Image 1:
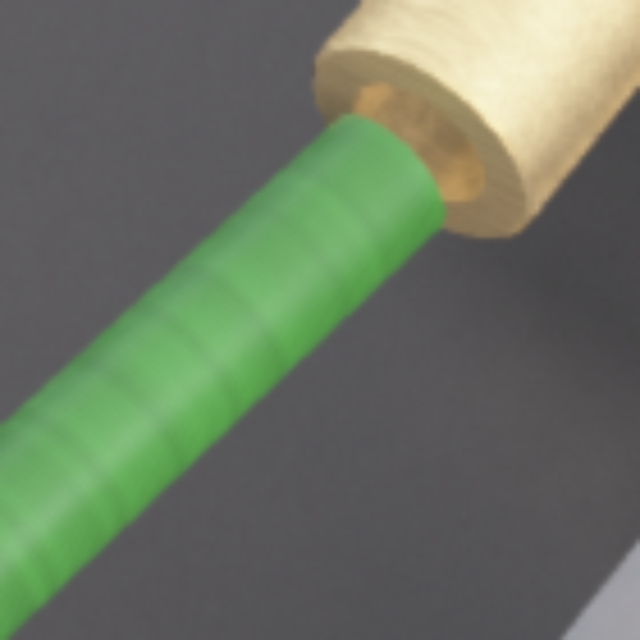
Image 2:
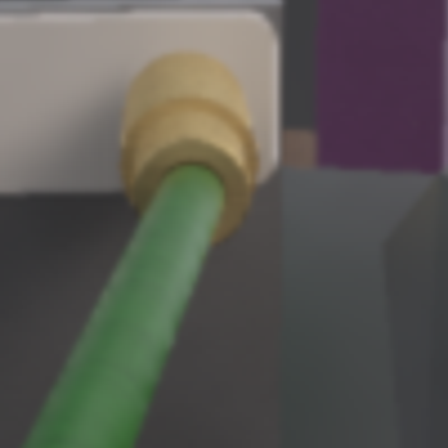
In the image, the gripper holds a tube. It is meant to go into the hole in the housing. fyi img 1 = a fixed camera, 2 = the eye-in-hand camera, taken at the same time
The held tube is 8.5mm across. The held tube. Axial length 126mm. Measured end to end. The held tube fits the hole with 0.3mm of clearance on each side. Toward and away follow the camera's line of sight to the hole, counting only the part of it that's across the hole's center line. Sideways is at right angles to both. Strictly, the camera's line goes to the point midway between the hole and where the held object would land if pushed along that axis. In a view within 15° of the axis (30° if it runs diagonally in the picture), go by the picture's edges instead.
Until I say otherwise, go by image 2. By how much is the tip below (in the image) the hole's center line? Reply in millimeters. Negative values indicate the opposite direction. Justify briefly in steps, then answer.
Tip at [191, 197], hole at [191, 194]
Gap along the axis ≈ 2.8 mm
Pushed straight in, it lands at [191, 192]
Its miss has a component of 1.7 px toward the top of the picture
Scale that way ≈ 7.38 px/mm
Offset = 1.7 / 7.38 = 0.2 mm
Answer: -0.2
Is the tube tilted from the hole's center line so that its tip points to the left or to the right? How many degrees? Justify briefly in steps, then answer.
Tip at [191, 197]
50 mm back along its center line: [137, 316]
If it were straight, that would be at [200, 312]
The difference has a component of 62.8 px to the left
At about 9.67 px/mm, that's 62.8 / 9.67 = 6.5 mm
Its back end leans asin(6.5 / 50) = 7° that way, so its tip points to the right
Answer: 7° right
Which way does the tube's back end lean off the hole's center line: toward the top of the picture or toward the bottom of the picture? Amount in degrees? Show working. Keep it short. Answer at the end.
Tip at [191, 197]
50 mm back along its center line: [137, 316]
If it were straight, that would be at [200, 312]
The difference has a component of 4.2 px toward the bottom of the picture
At about 9.2 px/mm, that's 4.2 / 9.2 = 0.5 mm
Its back end leans asin(0.5 / 50) = 1° that way, so its tip points toward the top of the picture
Answer: 1° down
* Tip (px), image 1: [389, 173]
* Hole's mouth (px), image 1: [418, 143]
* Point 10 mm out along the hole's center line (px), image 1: [319, 262]
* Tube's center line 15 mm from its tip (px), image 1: [209, 340]
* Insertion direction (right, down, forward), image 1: [0.53, -0.66, 0.53]
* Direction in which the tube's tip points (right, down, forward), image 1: [0.63, -0.61, 0.47]
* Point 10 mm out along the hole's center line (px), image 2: [193, 212]
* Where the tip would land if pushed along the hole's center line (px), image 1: [416, 140]
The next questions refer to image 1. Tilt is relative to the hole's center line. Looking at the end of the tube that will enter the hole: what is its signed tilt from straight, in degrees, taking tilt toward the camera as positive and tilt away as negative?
4°
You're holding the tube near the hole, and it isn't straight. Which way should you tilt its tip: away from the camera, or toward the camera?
away
